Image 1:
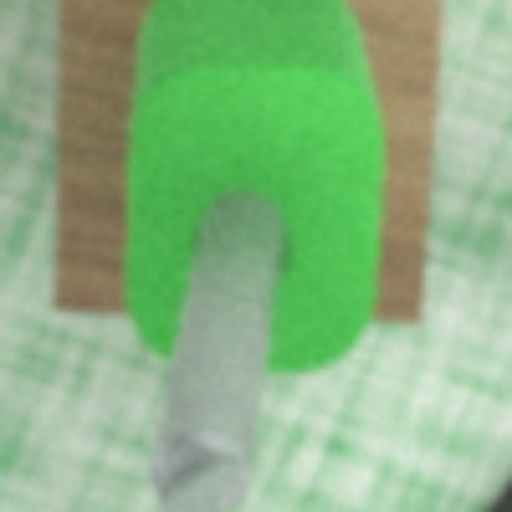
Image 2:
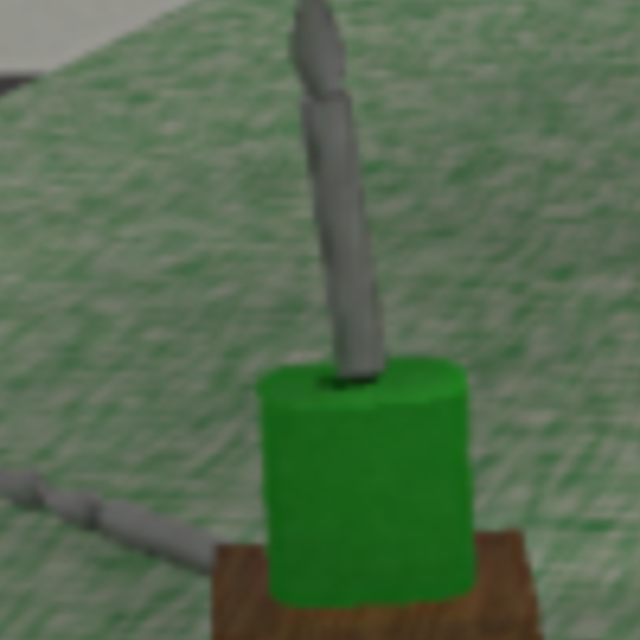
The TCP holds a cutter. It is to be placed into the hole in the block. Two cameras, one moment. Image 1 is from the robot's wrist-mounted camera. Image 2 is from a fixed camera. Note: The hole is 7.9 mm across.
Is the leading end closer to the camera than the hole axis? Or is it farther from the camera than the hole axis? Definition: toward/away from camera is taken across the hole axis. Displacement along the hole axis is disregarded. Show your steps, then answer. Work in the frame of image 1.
Image 1: leading end at (243, 223), hole at (242, 249)
Image 2: leading end at (363, 375), hole at (344, 380)
Let g be the gap along the axis, d the offset away from image 1's camera, and s the offset to the right in image 1
s ≈ 0.1 mm
In image 1 it looks -2.3 mm out along the axis: 0.39 g + 0.92 d = -2.3
In image 2 it looks 0.5 mm out along the axis: 0.96 g - 0.03 d - 0.27 s = 0.5
Solving: g = 0.5 mm, d = -2.7 mm
Answer: Closer

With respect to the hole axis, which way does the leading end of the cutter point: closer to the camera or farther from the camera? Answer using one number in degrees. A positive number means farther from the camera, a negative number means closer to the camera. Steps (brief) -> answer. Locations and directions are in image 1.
If it were straight, the cutter would be seen about 22° from end-on
It's seen about 27° from end-on
Its tail end leans 27 - 22 = 5° farther from the camera, so its leading end points closer to the camera
Answer: -5

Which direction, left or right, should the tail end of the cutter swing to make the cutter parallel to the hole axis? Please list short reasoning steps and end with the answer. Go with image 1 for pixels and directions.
Leading end at (243, 223)
30 mm back along its center line: (212, 401)
If it were straight, that would be at (250, 373)
The difference has a component of 38.9 px left
At about 13.0 px/mm, that's 38.9 / 13.0 = 3.0 mm
Its tail end leans asin(3.0 / 30) = 6° that way, so its leading end points right
Answer: Right
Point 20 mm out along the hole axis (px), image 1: (247, 346)
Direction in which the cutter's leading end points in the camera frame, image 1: [0.09, -0.34, 0.94]
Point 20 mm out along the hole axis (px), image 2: (337, 244)
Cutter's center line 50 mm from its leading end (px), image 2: (314, 26)
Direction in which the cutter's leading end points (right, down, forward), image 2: [0.12, 0.96, 0.24]
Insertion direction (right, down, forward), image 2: [0.03, 0.94, 0.33]
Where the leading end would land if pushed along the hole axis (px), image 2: (363, 378)
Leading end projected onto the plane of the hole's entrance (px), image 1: (242, 221)
